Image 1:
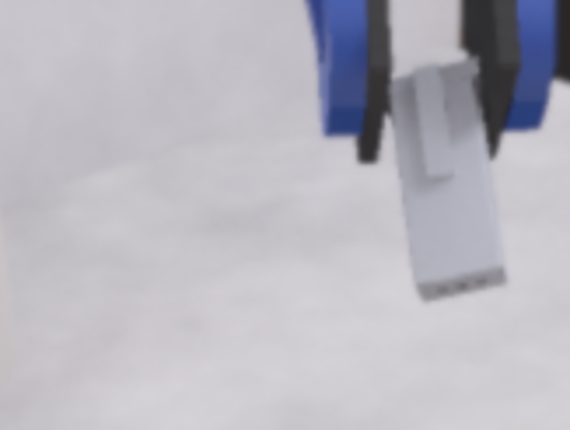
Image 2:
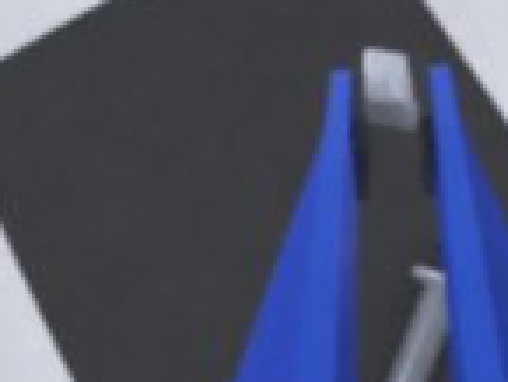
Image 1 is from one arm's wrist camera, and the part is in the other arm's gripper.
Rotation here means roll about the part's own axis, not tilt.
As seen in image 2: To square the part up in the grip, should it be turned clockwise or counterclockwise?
counterclockwise
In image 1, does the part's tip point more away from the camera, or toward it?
toward
